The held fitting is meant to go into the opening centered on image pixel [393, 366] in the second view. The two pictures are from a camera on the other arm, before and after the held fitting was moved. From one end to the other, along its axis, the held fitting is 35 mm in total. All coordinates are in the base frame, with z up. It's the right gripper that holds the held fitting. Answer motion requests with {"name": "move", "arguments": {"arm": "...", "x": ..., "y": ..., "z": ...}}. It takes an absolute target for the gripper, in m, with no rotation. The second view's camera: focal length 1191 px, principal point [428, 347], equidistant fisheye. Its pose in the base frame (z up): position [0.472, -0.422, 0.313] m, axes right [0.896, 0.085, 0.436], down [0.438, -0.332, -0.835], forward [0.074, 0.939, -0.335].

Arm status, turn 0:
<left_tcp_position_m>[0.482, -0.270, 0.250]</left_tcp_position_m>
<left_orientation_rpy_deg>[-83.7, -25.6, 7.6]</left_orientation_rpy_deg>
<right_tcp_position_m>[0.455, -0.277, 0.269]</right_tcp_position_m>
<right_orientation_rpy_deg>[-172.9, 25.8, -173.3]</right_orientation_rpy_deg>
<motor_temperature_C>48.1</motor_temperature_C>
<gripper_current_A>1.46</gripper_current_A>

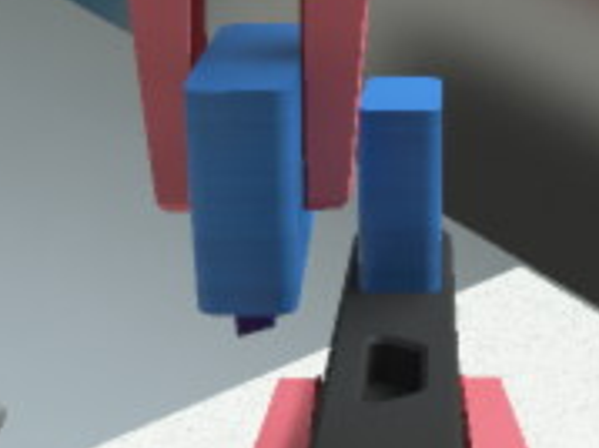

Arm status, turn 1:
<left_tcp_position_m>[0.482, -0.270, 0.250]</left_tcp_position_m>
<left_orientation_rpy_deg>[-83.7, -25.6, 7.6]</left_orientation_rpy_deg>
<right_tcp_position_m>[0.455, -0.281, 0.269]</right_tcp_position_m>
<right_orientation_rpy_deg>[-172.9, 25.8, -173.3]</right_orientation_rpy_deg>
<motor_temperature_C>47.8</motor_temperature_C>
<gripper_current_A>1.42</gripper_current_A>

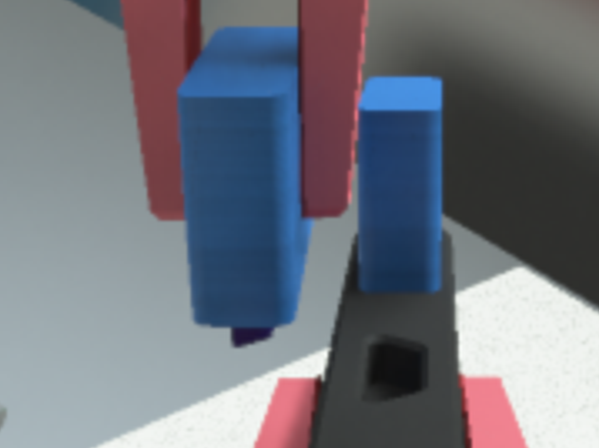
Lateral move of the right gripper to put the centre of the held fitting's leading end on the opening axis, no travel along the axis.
{"name": "move", "arguments": {"arm": "right", "x": 0.472, "y": -0.285, "z": 0.277}}
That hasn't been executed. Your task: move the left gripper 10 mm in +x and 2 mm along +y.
{"name": "move", "arguments": {"arm": "left", "x": 0.492, "y": -0.268, "z": 0.250}}
